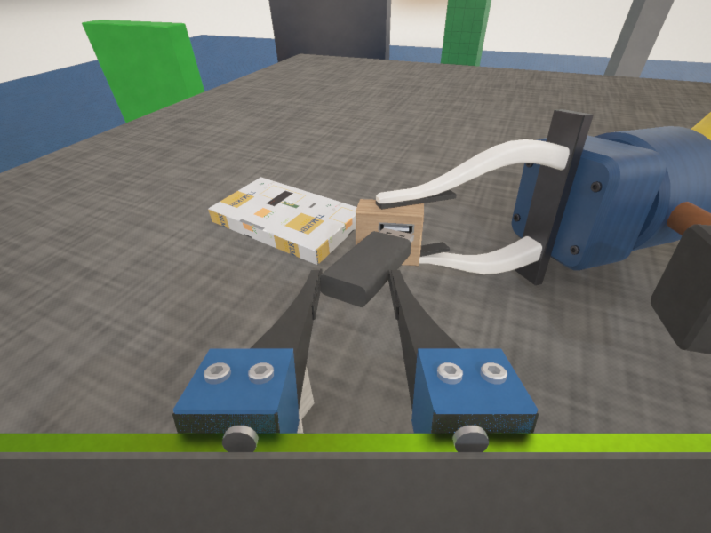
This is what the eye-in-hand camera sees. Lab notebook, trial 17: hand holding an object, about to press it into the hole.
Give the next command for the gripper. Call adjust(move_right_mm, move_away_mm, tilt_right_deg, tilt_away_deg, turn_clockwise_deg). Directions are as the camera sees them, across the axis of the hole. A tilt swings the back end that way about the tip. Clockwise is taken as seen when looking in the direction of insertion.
adjust(-1.5, -0.5, 20, 0, -1)
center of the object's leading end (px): x=398, y=235
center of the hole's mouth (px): x=396, y=229
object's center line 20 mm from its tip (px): x=379, y=254
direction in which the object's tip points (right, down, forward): [0.48, -0.44, 0.76]
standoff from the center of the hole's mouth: 0.004 m
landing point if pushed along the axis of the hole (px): x=399, y=231
